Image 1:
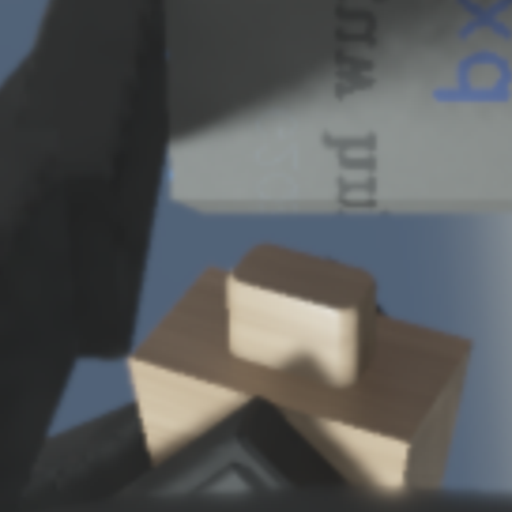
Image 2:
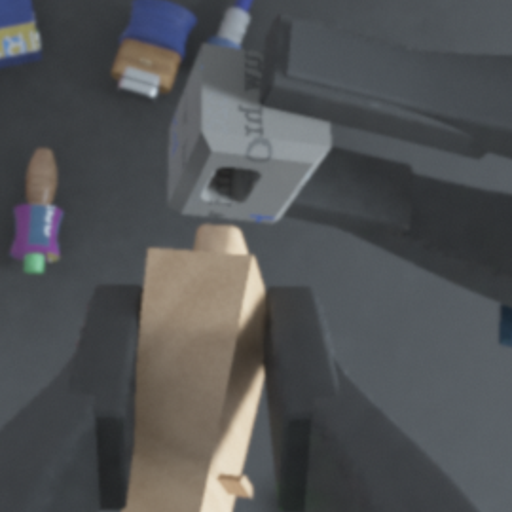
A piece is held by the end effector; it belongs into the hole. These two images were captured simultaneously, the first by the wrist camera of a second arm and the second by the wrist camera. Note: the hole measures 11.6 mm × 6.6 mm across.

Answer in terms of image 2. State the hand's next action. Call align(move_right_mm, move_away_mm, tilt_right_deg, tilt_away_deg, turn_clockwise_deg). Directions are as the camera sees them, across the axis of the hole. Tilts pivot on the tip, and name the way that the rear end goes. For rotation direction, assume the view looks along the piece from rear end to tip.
align(0.9, 4.2, 9, 3, 24)
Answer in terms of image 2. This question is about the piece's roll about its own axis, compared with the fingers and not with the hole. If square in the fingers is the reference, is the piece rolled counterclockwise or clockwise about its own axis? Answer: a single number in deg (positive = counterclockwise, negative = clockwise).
11
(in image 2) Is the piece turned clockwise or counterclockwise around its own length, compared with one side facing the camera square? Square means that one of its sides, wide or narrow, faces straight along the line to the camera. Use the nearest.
counterclockwise
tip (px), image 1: [302, 276]
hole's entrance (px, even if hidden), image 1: [351, 155]
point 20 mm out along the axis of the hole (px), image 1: [352, 387]
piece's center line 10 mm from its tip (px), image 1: [302, 375]
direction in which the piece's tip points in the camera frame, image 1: [0.02, -0.88, -0.47]
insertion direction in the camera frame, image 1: [0.00, -0.94, -0.33]
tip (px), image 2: [224, 243]
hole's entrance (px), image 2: [230, 186]
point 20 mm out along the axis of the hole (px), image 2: [230, 311]
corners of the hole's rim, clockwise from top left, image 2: [218, 166], [262, 171], [242, 204], [201, 199]
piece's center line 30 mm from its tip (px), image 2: [189, 446]
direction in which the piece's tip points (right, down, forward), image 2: [0.16, -0.92, 0.36]
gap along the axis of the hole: 11.1 mm
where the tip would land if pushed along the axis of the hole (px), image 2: [224, 173]
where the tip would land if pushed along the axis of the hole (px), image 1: [300, 145]
